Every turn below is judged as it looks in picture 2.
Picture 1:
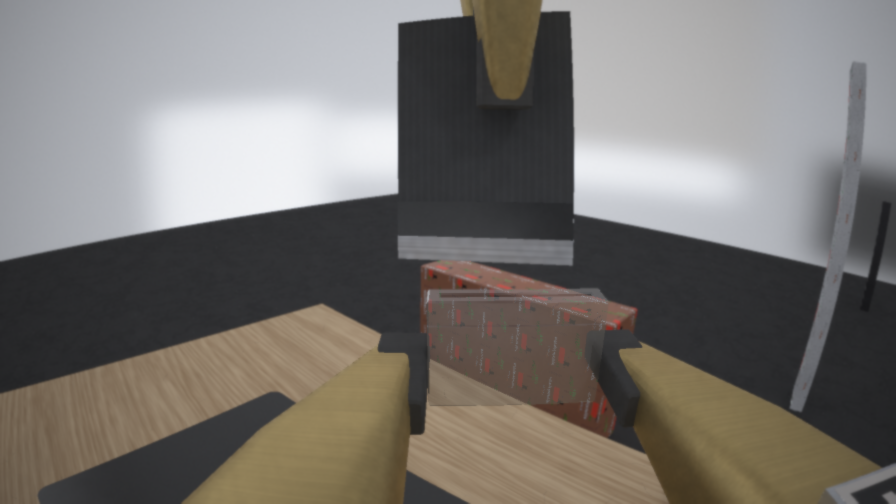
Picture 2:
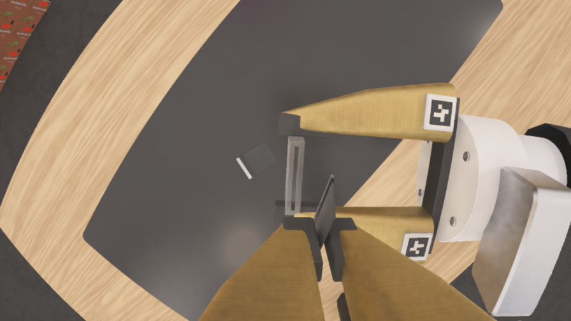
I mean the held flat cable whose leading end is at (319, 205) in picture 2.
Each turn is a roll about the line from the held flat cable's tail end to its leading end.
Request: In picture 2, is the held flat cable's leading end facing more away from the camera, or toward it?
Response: away
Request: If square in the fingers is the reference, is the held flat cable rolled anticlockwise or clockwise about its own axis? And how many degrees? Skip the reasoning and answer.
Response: clockwise, 17°
